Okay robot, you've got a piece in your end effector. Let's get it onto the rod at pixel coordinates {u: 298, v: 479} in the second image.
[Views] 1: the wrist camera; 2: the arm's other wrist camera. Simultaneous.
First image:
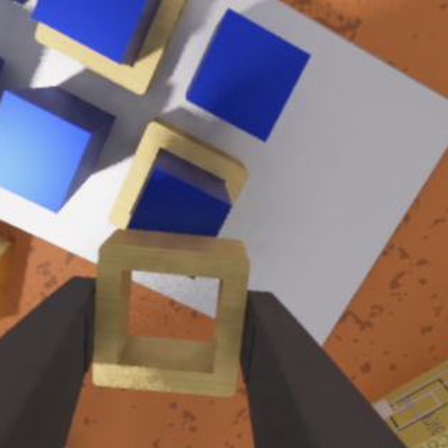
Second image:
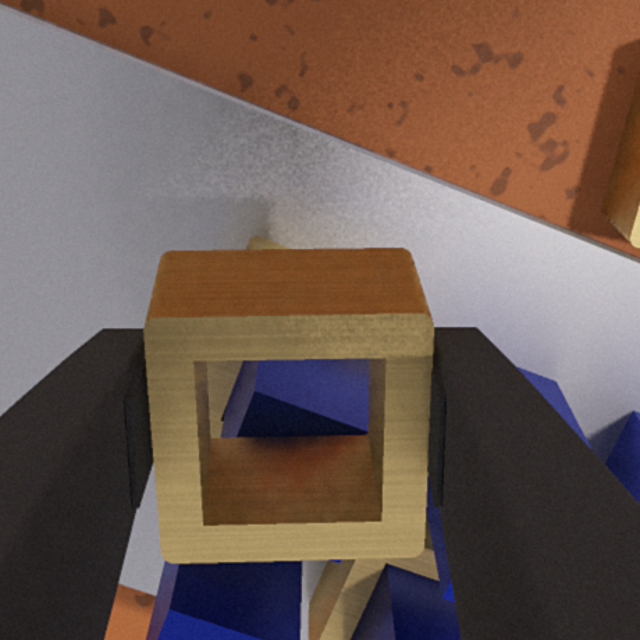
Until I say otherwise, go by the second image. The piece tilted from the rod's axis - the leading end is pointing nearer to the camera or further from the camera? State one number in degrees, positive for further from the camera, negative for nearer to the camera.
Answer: -5
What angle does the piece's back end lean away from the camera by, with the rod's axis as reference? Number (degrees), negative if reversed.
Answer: 5
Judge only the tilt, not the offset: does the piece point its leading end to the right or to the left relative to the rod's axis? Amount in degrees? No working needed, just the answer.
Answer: left, 2°
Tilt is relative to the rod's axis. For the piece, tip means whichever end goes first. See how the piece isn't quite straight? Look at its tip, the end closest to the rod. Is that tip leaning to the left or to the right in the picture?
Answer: Left
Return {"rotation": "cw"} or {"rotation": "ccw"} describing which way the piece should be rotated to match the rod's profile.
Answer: {"rotation": "cw"}
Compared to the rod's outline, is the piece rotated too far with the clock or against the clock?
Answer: against
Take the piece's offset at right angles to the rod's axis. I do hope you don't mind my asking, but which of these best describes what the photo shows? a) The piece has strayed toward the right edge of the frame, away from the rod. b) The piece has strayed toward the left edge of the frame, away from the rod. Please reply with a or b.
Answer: b
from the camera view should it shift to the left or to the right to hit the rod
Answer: to the right
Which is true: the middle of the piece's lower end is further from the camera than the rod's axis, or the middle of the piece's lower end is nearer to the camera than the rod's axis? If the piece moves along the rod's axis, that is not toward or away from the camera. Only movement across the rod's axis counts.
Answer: nearer
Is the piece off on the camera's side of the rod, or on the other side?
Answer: the camera's side
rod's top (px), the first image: (175, 225)
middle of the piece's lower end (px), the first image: (173, 297)
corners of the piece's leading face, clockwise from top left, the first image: (113, 227), (245, 239), (230, 363), (107, 352)
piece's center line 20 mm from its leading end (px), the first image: (169, 320)
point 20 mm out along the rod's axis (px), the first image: (173, 247)
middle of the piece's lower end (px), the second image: (288, 364)
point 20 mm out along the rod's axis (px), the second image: (295, 549)
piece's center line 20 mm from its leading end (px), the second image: (291, 436)
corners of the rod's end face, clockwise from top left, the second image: (254, 390), (394, 441), (339, 563), (204, 517)
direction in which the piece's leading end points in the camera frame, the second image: [-0.05, -0.48, 0.88]
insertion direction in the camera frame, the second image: [-0.01, -0.40, 0.91]
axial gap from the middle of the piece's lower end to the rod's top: 2 mm
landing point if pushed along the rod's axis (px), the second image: (288, 359)
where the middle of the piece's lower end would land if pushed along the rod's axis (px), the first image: (174, 295)
